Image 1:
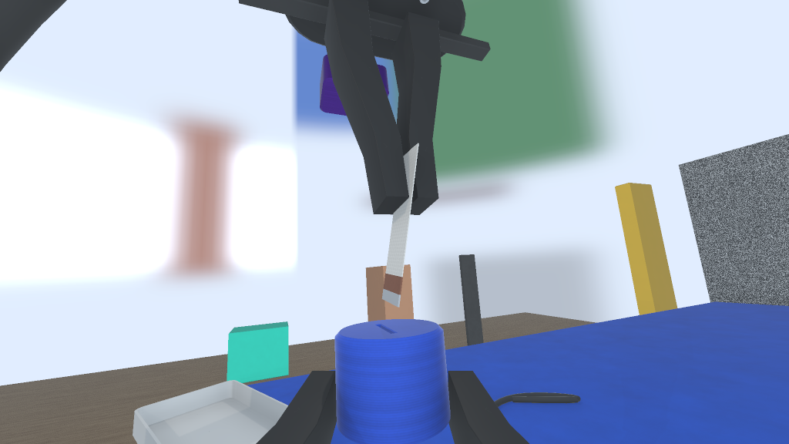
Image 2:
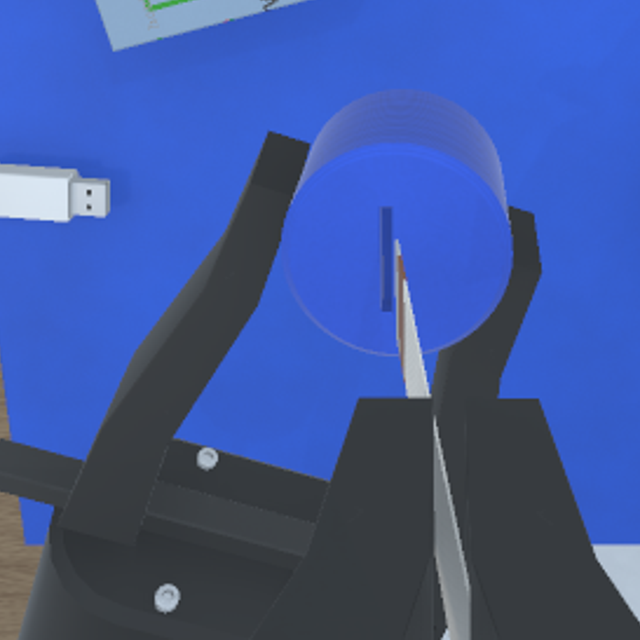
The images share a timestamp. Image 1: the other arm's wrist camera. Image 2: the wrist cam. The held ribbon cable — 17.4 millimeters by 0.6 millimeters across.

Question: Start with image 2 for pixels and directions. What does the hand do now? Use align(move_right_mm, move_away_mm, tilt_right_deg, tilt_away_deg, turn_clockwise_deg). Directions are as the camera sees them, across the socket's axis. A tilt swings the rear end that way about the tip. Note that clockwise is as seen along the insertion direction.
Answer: align(-2.2, 0.3, -10, -4, 1)
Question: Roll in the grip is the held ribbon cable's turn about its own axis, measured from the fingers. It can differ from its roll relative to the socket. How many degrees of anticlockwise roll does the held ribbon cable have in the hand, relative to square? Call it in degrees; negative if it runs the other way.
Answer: 0
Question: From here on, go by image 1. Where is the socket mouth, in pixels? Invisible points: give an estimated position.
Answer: (385, 328)
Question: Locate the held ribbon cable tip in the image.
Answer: (389, 302)
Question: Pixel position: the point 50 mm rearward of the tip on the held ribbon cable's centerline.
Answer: (406, 171)
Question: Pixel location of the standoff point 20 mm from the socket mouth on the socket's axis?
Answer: (382, 271)
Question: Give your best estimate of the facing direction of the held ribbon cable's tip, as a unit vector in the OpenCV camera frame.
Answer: [-0.13, 0.98, -0.15]
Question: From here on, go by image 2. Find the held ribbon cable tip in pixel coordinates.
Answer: (397, 289)
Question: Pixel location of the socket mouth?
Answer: (386, 260)
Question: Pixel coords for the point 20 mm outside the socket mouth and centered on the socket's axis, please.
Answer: (377, 333)
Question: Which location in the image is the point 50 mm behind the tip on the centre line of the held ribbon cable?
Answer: (455, 597)
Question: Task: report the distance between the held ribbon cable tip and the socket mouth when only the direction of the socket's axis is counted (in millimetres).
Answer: 9 mm
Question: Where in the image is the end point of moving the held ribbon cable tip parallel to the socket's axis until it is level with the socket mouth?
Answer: (400, 260)
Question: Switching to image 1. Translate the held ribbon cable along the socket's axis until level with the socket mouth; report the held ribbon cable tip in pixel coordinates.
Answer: (391, 327)
